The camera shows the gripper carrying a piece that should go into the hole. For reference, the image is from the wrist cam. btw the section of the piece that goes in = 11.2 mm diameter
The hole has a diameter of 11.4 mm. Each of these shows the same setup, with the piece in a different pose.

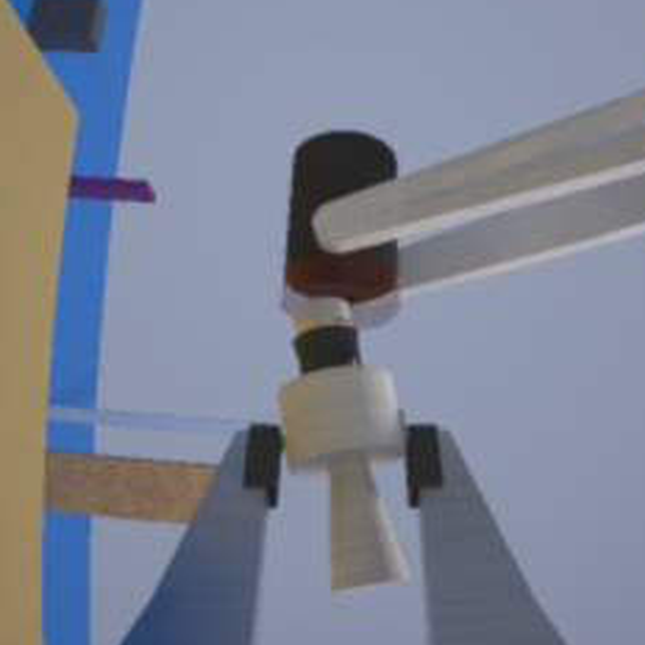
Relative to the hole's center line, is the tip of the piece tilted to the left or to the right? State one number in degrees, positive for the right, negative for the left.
-11
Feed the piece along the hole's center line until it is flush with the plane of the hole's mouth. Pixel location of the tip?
[322, 274]
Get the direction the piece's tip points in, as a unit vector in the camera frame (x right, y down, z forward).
[-0.17, -0.82, 0.55]
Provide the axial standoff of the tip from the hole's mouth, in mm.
7.8

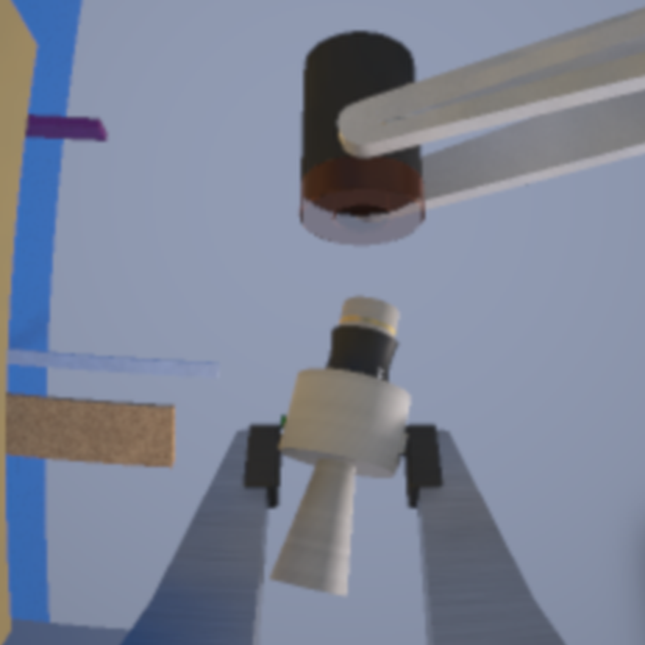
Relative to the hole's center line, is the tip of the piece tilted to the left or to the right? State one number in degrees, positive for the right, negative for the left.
13
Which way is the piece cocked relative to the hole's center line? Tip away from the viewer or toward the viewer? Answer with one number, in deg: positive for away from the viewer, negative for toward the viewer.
0
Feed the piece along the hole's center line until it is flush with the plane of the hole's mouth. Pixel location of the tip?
[369, 219]
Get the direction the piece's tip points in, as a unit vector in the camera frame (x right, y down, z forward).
[0.21, -0.85, 0.47]
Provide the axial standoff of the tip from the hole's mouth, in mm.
19.5

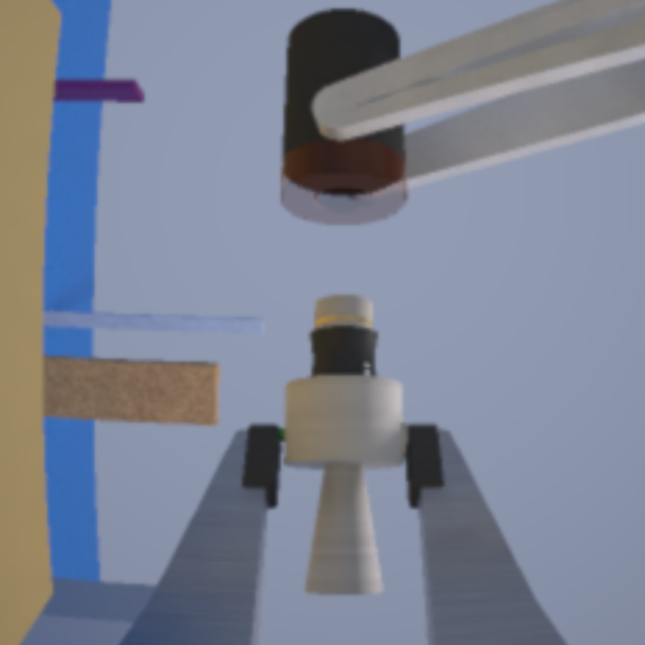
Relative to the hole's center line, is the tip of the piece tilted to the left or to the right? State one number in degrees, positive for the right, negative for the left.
0
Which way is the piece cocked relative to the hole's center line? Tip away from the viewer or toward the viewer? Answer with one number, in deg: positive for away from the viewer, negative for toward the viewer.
0
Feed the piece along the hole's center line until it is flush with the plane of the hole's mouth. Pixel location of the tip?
[343, 201]
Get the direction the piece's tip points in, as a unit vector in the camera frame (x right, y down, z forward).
[0.00, -0.90, 0.43]
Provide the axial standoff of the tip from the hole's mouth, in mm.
21.7

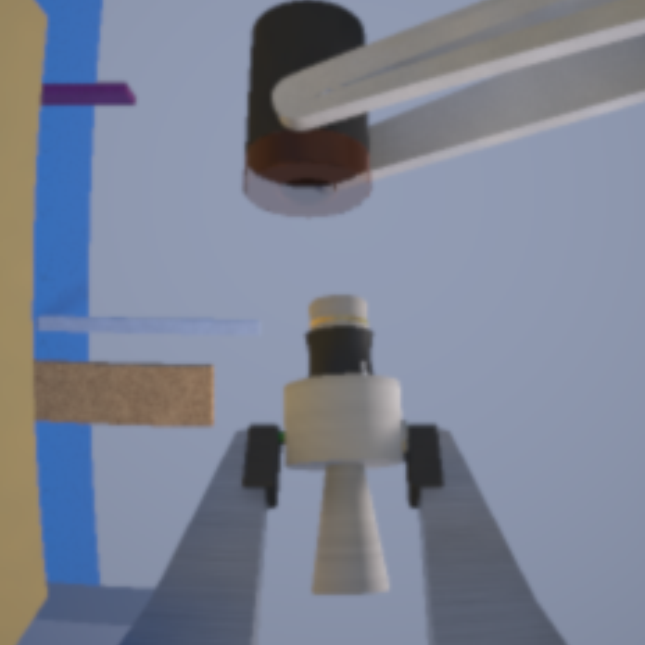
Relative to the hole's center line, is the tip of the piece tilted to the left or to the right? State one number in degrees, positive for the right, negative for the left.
-2
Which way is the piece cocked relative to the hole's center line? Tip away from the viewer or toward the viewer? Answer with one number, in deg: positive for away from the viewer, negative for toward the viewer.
0
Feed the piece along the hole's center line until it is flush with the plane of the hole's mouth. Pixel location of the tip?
[336, 195]
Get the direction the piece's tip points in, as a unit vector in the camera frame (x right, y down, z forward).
[-0.04, -0.90, 0.44]
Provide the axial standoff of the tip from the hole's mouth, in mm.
23.0

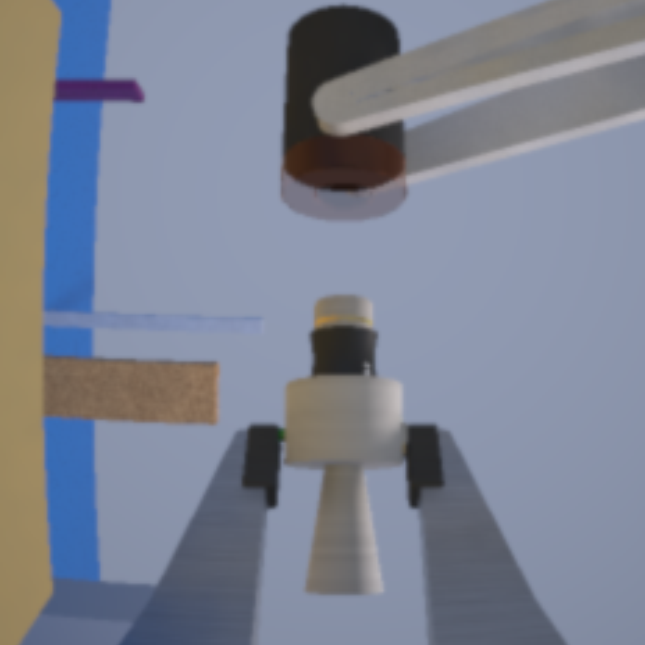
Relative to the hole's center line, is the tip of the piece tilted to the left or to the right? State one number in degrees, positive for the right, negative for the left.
0
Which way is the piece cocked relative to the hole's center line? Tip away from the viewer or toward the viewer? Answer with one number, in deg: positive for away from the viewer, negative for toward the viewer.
0
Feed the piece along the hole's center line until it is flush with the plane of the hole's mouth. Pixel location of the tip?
[343, 197]
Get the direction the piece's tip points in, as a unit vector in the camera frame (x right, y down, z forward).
[0.00, -0.90, 0.43]
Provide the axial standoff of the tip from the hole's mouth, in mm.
22.7

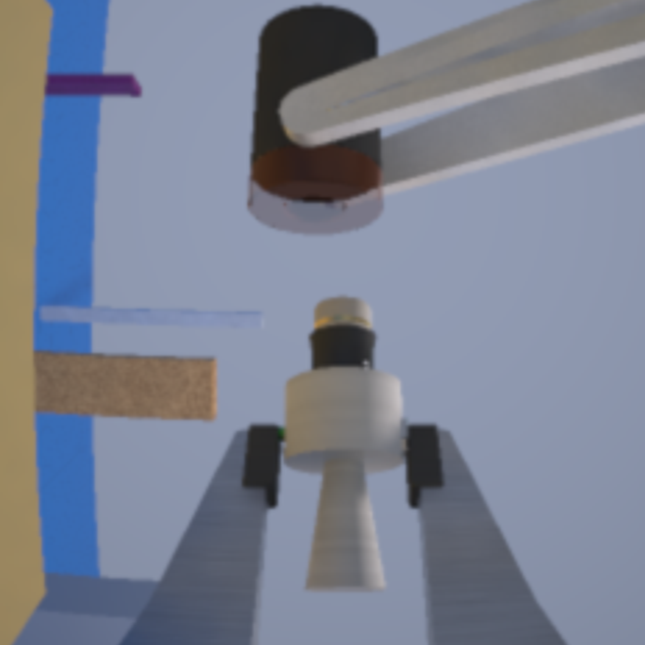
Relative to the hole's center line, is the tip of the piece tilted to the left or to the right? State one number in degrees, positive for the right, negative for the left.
0
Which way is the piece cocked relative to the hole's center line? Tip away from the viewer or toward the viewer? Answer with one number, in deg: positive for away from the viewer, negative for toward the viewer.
8
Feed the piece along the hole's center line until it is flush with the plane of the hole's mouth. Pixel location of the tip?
[342, 231]
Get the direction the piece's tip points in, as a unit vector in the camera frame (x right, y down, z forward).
[-0.01, -0.83, 0.56]
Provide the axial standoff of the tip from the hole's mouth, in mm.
16.4

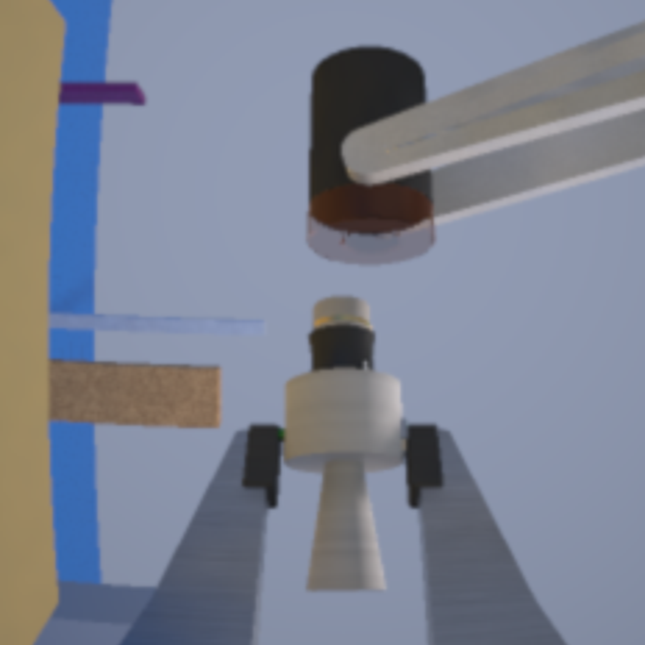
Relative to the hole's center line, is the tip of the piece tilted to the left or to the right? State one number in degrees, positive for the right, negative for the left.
-1
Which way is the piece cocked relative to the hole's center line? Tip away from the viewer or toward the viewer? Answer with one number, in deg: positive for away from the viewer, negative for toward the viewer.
6
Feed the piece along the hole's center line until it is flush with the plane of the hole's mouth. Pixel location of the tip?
[341, 243]
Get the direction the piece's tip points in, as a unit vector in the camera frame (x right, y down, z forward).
[-0.02, -0.85, 0.53]
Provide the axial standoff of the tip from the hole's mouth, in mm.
13.3

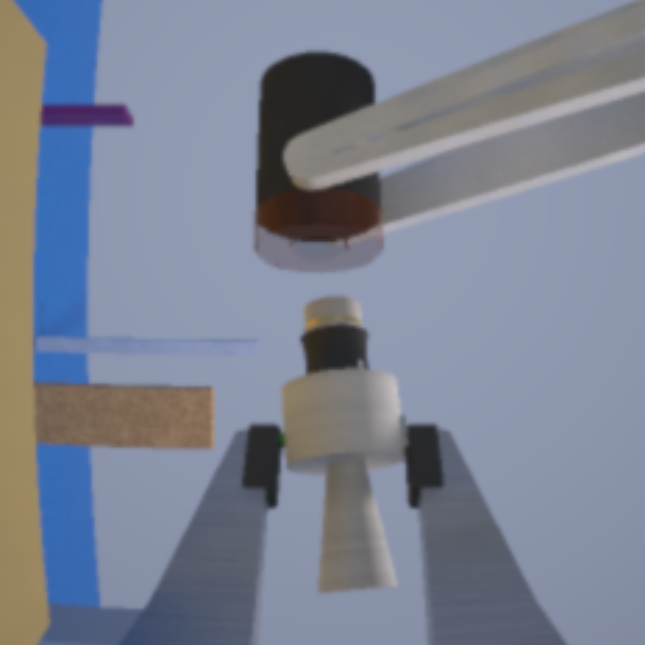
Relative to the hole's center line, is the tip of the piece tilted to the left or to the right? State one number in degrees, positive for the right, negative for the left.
-4
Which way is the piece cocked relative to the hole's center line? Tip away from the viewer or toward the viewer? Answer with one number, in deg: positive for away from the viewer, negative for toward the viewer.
4
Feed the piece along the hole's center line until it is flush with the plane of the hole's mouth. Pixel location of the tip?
[330, 252]
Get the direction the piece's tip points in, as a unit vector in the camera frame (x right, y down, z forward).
[-0.09, -0.85, 0.52]
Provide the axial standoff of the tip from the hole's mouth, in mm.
11.5
